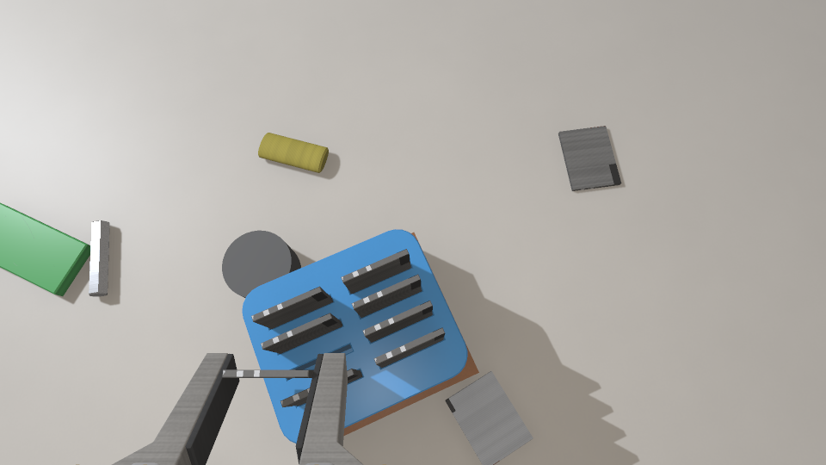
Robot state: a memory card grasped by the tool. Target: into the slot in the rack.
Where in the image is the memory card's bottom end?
(297, 374)
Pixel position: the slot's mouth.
(319, 361)
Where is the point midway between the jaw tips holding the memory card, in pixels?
(278, 366)
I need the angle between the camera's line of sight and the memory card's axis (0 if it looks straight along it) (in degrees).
16
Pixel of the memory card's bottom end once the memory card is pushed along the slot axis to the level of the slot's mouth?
(303, 375)
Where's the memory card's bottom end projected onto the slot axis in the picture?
(313, 360)
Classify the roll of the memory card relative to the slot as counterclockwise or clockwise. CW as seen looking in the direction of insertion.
Clockwise
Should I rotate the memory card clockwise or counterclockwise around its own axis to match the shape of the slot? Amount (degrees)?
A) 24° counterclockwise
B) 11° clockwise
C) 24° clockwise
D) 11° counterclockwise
A
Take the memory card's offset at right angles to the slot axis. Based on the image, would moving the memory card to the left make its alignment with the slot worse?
Yes
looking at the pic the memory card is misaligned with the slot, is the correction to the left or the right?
to the right
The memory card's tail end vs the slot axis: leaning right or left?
Left
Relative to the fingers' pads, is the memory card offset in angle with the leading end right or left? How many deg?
3° right
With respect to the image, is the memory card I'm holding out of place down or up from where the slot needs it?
down
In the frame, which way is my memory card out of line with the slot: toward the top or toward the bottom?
bottom
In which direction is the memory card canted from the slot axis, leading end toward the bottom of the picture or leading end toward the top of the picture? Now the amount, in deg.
1° up
